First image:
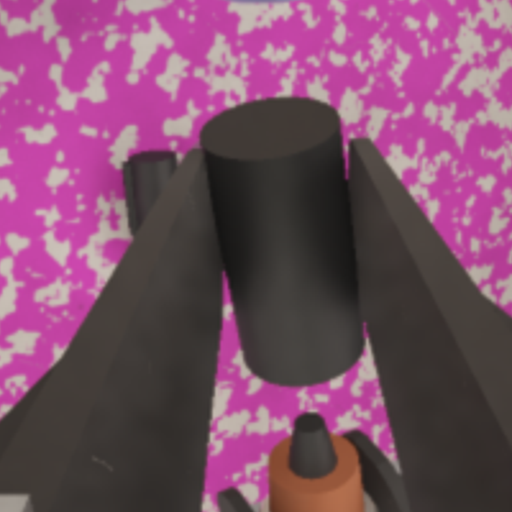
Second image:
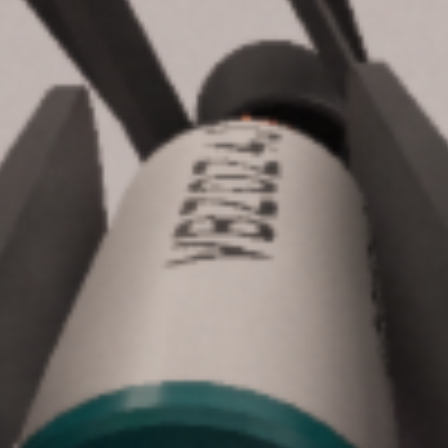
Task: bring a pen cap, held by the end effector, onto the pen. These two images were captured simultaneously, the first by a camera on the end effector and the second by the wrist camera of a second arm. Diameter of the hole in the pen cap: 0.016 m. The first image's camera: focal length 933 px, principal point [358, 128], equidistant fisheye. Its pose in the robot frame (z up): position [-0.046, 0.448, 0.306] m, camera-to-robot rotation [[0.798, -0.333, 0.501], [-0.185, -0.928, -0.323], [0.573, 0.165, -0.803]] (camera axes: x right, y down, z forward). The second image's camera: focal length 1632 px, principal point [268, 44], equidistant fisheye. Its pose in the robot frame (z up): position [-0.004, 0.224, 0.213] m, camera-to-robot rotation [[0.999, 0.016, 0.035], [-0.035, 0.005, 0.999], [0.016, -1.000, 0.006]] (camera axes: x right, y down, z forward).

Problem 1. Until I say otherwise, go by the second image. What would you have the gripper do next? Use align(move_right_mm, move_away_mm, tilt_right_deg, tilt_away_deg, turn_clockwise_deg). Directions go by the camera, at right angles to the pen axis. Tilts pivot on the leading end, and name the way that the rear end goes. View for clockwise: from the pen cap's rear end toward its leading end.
align(-2.7, -3.5, 3, -2, 0)
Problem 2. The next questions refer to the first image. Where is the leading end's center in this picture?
[304, 347]
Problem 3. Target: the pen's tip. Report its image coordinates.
[309, 422]
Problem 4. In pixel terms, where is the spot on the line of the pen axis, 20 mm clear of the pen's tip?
[300, 315]
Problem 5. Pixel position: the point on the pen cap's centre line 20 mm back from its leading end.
[285, 231]
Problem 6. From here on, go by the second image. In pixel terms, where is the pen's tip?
[254, 176]
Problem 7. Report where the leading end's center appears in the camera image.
[283, 187]
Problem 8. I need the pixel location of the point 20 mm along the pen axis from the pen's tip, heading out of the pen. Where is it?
[262, 126]
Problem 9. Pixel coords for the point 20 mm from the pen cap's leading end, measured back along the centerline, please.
[277, 144]
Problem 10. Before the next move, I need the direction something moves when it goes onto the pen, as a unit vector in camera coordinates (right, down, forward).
[-0.03, 0.17, -0.98]
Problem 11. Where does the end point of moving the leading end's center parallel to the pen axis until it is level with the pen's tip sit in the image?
[280, 218]
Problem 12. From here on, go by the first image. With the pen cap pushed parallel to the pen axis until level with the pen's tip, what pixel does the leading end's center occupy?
[308, 402]
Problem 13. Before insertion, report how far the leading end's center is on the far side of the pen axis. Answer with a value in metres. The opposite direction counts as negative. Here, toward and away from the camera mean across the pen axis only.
+0.004
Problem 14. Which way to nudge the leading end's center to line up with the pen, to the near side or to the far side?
Near side
